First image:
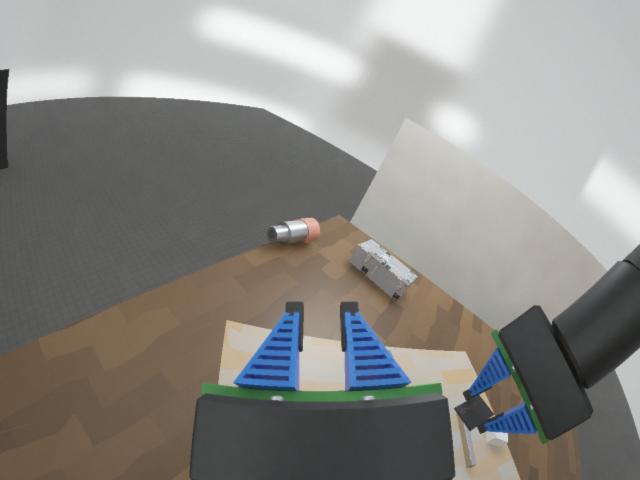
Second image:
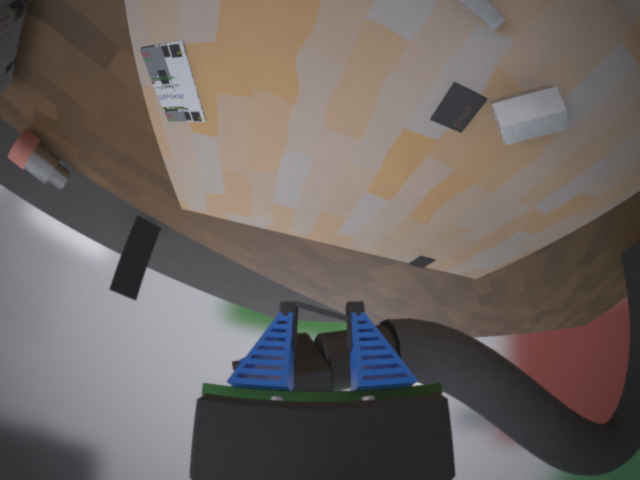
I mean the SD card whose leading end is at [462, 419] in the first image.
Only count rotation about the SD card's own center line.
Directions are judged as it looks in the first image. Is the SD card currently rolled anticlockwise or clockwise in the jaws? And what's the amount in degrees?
anticlockwise, 16.4°
